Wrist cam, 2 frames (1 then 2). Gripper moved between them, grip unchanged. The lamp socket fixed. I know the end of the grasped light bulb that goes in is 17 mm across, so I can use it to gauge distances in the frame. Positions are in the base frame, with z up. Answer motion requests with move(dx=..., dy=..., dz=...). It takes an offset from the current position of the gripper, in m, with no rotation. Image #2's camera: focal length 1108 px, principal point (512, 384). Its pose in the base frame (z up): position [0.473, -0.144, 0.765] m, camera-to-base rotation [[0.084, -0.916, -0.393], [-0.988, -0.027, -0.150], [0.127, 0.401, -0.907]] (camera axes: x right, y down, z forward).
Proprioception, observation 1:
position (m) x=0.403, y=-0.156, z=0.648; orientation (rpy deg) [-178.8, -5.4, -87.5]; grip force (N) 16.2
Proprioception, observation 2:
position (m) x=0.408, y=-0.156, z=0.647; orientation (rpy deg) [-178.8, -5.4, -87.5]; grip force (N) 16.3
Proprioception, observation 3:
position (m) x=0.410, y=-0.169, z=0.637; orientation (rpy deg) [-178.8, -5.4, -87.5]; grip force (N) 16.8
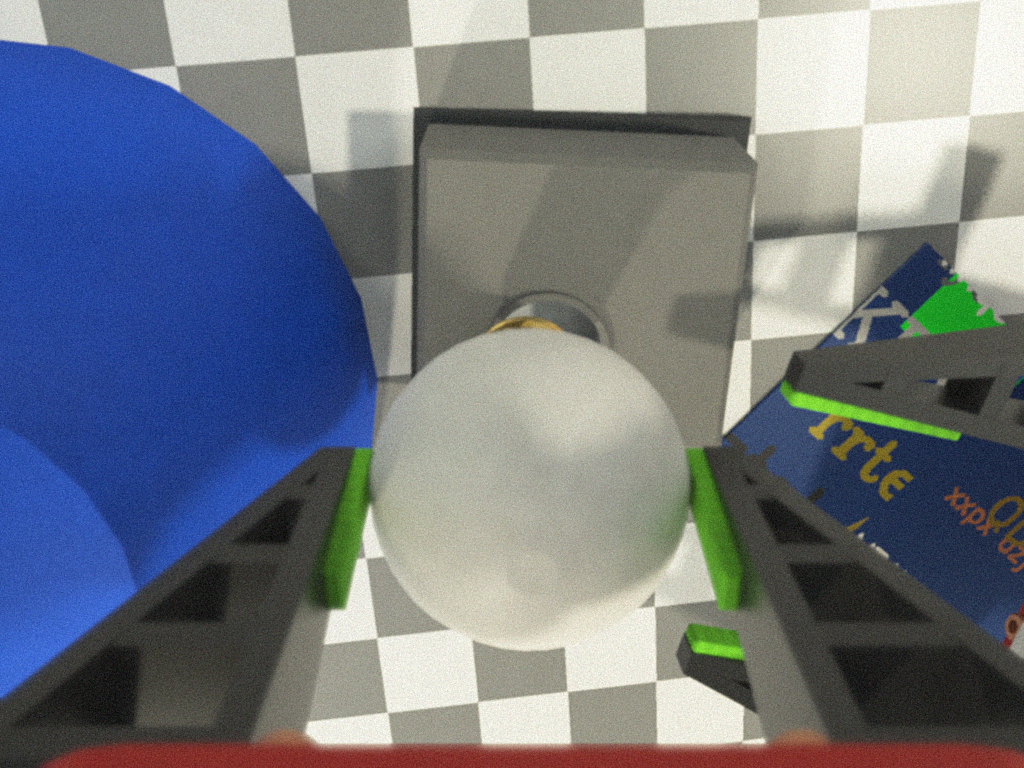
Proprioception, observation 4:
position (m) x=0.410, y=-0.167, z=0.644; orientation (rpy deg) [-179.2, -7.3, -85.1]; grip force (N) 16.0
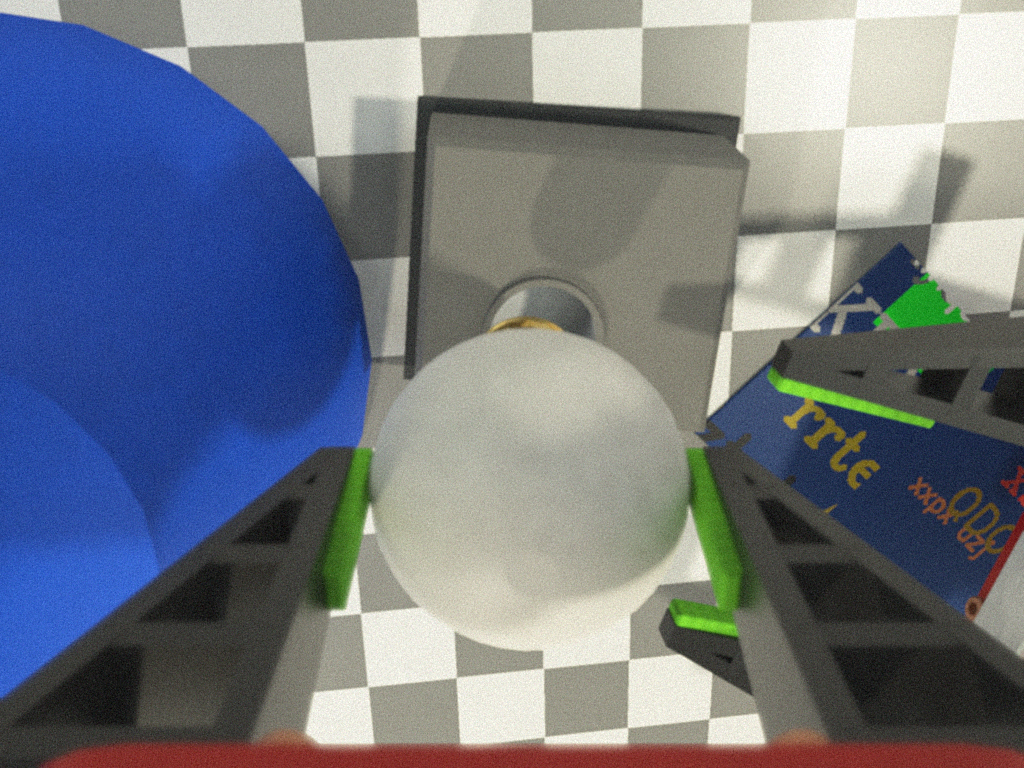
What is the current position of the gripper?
x=0.410, y=-0.167, z=0.644

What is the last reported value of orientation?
[-179.2, -7.3, -85.1]

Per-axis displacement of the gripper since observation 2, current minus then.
x=0.002, y=-0.011, z=-0.003

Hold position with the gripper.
move(dx=0.000, dy=0.000, dz=0.000)
